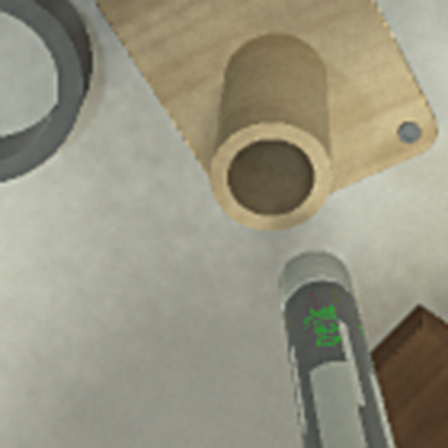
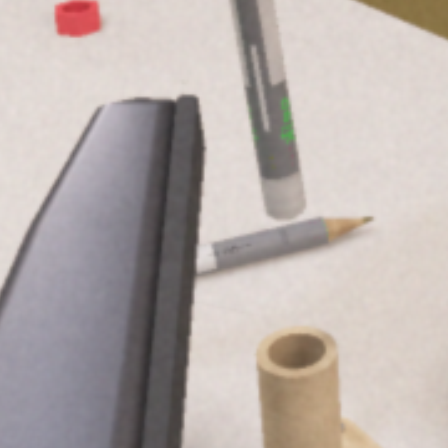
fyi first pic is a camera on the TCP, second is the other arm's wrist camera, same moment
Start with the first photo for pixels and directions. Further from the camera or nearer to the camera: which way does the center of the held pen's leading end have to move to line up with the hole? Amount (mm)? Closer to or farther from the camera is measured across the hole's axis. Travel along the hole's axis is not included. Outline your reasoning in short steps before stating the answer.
The first photo: leading end at [313, 279], hole at [271, 177]
The second photo: leading end at [286, 212], hole at [296, 350]
Let g be the gap along the axis, d the offset away from the first photo's camera, and s the offset to the right in the first photo
s ≈ 6.1 mm
In the first photo it looks 13.5 mm out along the axis: 0.41 g + 0.91 d - 0.03 s = 13.5
In the second photo it looks 30.2 mm out along the axis: 0.8 g + 0.03 d + 0.6 s = 30.2
Solving: g = 33.2 mm, d = 0.1 mm
Answer: 0.1 mm nearer
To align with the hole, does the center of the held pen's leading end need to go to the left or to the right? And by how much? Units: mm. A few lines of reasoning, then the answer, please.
Leading end at [313, 279], hole at [271, 177]
Gap along the axis ≈ 33.2 mm
Pushed straight in, it lands at [311, 178]
Its miss has a component of 39.9 px to the right
Scale that way ≈ 6.55 px/mm
Offset = 39.9 / 6.55 = 6.1 mm
Answer: 6.1 mm left
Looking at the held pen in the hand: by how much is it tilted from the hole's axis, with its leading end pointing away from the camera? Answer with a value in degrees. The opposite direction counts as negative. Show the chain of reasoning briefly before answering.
If it were straight, the held pen would be seen about 29° from end-on
It's seen about 25° from end-on
Its tail end leans 29 - 25 = 4° nearer to the camera, so its leading end points further from the camera
Answer: 4
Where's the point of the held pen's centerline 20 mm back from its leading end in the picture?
[327, 346]
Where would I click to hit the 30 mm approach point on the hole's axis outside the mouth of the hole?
[267, 267]
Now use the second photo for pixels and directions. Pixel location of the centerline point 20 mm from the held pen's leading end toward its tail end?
[273, 131]
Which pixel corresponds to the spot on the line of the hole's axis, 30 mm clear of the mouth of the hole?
[289, 239]
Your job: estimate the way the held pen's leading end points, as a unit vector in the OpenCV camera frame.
[0.11, 0.93, 0.36]
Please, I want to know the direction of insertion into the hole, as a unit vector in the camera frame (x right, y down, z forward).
[0.02, 0.91, 0.41]
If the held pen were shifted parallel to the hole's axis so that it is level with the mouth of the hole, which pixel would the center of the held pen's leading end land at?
[294, 334]
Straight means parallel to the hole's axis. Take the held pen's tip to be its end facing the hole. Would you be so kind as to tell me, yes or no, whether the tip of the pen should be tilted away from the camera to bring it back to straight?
Yes
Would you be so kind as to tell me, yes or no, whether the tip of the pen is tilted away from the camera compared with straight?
No
